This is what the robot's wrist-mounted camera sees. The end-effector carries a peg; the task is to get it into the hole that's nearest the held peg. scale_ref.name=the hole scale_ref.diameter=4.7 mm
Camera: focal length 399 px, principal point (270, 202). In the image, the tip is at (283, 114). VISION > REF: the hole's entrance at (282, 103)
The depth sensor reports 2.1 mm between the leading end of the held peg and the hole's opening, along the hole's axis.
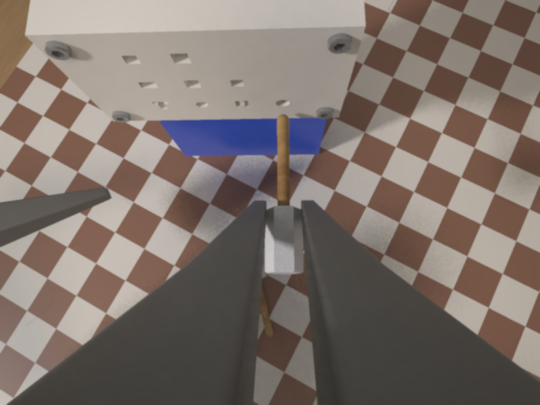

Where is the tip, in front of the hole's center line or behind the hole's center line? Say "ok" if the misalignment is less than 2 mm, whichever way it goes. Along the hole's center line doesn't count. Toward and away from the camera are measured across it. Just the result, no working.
Behind

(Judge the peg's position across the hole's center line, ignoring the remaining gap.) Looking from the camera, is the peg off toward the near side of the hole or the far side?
Far side

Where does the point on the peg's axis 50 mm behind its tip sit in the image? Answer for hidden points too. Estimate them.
(284, 258)

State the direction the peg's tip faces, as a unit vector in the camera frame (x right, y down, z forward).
[0.00, -0.97, 0.24]

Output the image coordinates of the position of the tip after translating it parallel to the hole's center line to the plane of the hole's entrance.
(283, 109)

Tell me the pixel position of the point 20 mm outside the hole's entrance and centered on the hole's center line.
(283, 159)
